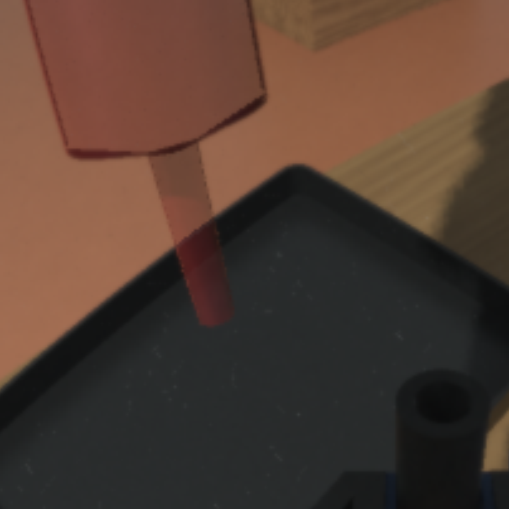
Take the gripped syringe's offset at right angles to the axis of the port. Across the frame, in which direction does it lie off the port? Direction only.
left
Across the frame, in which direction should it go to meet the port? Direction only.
right
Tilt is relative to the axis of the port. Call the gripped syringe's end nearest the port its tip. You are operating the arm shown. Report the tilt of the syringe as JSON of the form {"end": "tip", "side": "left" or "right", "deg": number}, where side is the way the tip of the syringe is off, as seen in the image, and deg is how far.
{"end": "tip", "side": "right", "deg": 4}
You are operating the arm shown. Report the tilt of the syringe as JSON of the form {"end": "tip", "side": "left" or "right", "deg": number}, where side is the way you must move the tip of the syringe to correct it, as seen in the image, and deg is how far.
{"end": "tip", "side": "left", "deg": 4}
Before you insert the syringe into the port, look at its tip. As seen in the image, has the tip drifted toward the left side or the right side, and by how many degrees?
The right side, 4 degrees
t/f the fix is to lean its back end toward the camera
true
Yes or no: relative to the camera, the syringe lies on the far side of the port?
Yes
